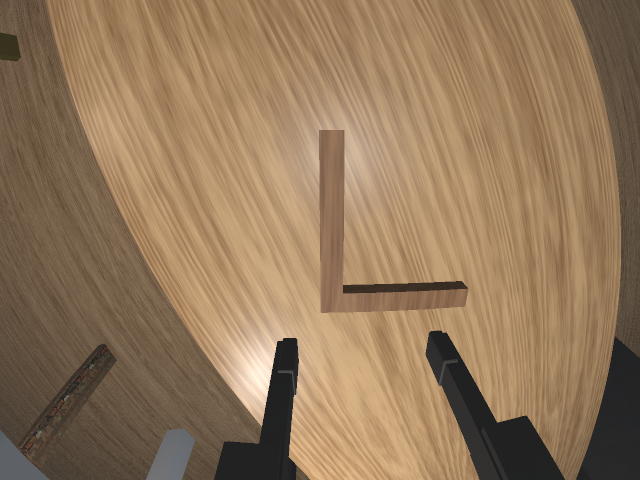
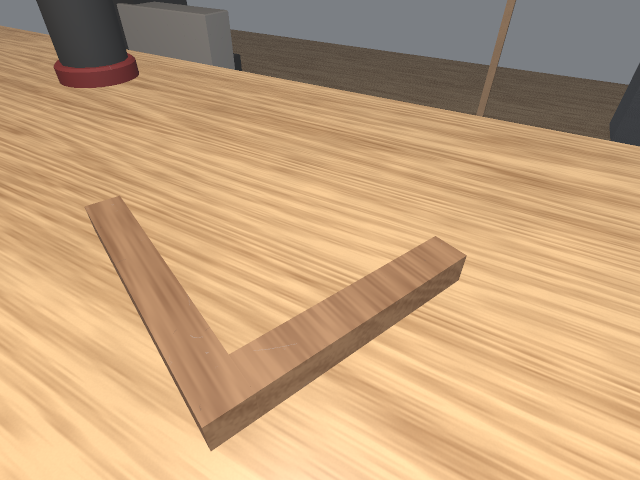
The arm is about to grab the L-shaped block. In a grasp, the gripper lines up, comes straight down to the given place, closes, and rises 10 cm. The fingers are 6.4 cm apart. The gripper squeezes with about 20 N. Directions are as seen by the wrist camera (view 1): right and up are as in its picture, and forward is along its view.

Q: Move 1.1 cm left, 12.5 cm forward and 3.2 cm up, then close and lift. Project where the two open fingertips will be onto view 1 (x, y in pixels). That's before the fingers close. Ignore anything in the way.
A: (294, 264) and (369, 262)

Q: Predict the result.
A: The fingers miss it, and close on air.

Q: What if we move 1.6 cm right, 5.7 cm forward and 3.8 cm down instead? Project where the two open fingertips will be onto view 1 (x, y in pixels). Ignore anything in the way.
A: (327, 374) and (419, 368)

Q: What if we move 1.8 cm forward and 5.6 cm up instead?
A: (299, 234) and (419, 231)
